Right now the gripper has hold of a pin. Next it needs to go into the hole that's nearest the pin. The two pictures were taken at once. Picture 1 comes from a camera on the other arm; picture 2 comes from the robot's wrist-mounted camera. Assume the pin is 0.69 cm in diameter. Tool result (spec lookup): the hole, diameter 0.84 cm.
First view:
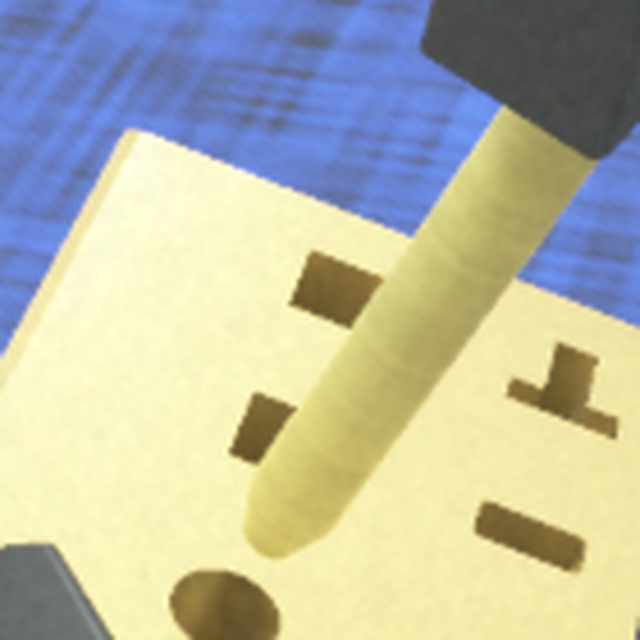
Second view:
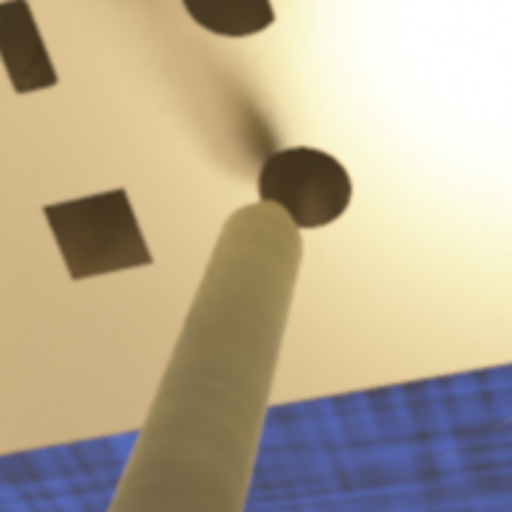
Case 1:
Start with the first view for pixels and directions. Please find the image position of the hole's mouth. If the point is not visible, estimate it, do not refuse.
[225, 612]
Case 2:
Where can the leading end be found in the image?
[267, 538]
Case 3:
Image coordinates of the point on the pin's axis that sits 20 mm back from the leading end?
[401, 347]
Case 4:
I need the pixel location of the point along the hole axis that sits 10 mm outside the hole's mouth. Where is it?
[264, 517]
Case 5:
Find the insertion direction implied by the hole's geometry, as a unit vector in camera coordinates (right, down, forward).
[-0.26, 0.71, 0.66]
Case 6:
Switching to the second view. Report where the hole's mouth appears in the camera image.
[304, 187]
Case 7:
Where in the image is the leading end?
[268, 222]
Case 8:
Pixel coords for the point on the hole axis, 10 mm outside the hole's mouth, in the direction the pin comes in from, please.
[303, 254]
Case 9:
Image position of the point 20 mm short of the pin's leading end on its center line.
[228, 346]
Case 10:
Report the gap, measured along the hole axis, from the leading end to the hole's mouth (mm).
5 mm
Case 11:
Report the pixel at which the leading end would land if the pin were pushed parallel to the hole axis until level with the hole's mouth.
[270, 187]
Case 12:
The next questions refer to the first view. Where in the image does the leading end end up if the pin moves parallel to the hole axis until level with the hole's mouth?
[246, 589]
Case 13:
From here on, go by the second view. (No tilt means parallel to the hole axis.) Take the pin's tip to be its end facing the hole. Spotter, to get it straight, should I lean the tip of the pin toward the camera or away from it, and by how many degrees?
Toward the camera, 8°
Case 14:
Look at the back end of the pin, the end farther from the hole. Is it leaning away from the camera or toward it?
Toward it
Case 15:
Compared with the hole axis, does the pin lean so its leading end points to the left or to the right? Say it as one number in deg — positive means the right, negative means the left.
6
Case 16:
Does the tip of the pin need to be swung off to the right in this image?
No.
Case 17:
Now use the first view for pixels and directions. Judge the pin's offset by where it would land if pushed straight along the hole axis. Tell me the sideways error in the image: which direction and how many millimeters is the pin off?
Right, 1 mm
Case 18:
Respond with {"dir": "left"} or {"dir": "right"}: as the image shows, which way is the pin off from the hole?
{"dir": "right"}
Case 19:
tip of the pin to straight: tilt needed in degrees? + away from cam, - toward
+3°
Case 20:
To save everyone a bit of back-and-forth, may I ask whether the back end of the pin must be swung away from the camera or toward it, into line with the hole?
Toward
